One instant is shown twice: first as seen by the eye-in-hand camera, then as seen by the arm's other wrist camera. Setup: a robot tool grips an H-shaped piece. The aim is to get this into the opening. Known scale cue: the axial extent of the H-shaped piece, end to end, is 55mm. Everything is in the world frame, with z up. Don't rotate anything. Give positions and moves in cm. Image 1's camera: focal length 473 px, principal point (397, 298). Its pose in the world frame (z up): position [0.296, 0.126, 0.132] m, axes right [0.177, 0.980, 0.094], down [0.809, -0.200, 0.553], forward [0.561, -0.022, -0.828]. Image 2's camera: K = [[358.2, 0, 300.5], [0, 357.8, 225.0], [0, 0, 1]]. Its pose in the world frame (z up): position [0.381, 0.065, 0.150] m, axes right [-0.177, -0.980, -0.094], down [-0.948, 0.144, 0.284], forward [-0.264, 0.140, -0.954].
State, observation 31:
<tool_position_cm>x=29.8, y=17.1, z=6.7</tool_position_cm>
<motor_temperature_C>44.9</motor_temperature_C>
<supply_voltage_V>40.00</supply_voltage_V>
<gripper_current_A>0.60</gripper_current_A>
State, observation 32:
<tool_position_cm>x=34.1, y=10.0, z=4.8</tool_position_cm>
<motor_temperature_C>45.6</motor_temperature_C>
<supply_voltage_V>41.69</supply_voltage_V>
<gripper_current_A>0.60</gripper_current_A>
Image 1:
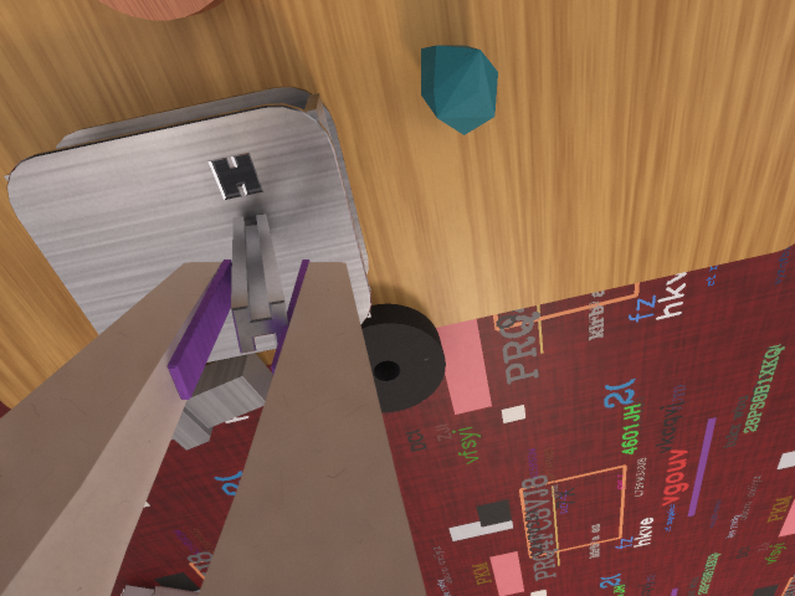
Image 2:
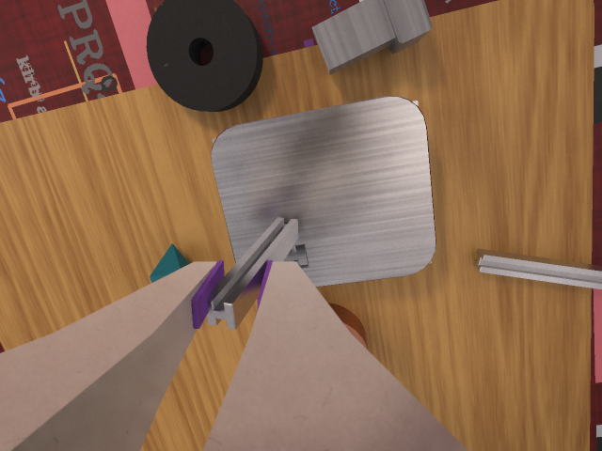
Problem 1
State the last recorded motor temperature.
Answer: 45.6 C
